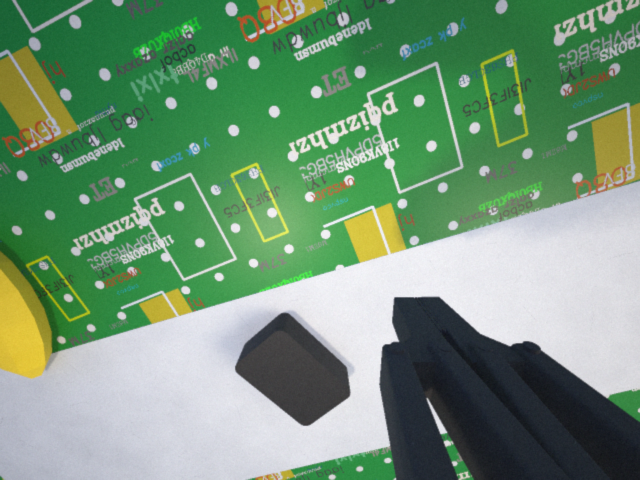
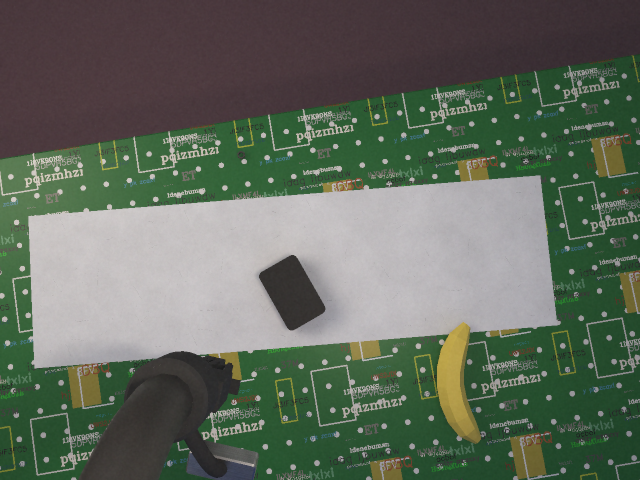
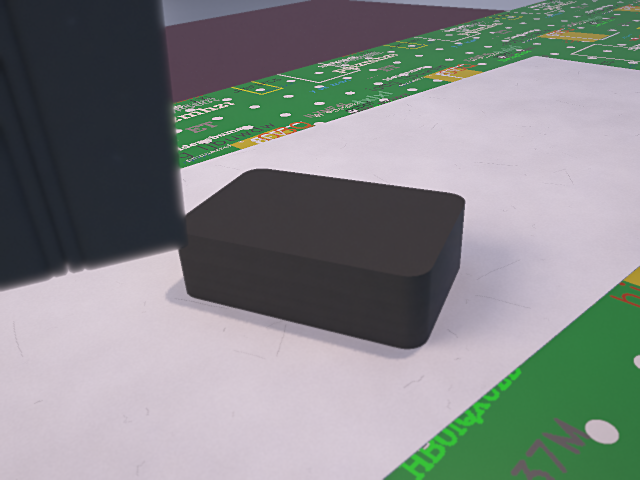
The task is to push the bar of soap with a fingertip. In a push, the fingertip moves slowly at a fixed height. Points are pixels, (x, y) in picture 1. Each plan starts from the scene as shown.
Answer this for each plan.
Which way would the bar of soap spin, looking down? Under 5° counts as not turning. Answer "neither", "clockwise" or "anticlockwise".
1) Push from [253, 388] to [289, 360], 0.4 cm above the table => clockwise
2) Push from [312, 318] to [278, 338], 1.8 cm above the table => anticlockwise
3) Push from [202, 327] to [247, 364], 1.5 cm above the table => anticlockwise
